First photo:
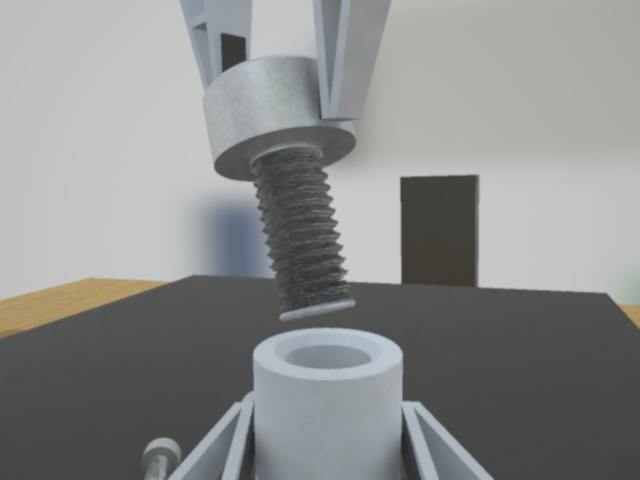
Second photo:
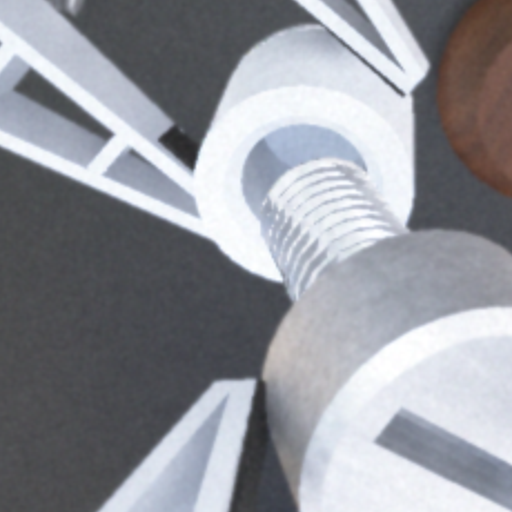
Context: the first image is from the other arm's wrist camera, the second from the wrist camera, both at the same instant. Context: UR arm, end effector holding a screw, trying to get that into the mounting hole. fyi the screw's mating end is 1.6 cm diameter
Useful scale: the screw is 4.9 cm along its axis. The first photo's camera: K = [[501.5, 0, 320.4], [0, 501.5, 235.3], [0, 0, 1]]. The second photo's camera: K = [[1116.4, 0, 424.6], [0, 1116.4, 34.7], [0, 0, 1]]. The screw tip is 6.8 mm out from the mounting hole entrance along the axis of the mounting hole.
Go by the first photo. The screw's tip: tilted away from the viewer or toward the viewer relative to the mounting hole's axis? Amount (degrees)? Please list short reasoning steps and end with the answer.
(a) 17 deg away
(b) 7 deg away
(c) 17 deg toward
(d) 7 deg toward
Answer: If it were straight, the screw would be seen about 75° from end-on
It's seen about 92° from end-on
Its tail end leans 92 - 75 = 17° away from the viewer, so its tip points toward the viewer
Answer: c
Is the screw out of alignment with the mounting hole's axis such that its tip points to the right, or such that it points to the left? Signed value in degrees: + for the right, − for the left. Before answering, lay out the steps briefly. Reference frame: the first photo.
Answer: Tip at [318, 313]
30 mm back along its center line: [289, 172]
If it were straight, that would be at [317, 161]
The difference has a component of 30.4 px to the left
At about 4.96 px/mm, that's 30.4 / 4.96 = 6.1 mm
Its tail end leans asin(6.1 / 30) = 12° that way, so its tip points to the right
Answer: 12
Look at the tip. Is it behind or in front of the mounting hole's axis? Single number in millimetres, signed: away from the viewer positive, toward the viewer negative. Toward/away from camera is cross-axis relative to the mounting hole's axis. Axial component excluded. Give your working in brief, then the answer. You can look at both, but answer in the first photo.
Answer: The first photo: tip at [318, 313], mounting hole at [327, 349]
The second photo: tip at [318, 210], mounting hole at [303, 189]
Let g be the gap along the axis, d the offset away from the first photo's camera, and s the offset to the right in the first photo
s ≈ -1.9 mm
In the first photo it looks 6.9 mm out along the axis: 0.95 g + 0.33 d = 6.9
In the second photo it looks 2.4 mm across the axis (right is positive): 0.87 d - 0.5 s = 2.4
Solving: g = 6.7 mm, d = 1.7 mm
Answer: 1.7
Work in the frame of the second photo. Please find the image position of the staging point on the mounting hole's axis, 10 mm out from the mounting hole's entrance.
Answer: [296, 225]
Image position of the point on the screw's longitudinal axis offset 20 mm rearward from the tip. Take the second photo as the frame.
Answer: [367, 293]
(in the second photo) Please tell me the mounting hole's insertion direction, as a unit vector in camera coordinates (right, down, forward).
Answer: [-0.01, -0.31, 0.95]
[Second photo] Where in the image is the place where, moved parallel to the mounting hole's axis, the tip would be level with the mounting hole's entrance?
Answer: [322, 187]
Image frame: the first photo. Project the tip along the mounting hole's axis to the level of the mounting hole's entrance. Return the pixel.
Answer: [318, 346]
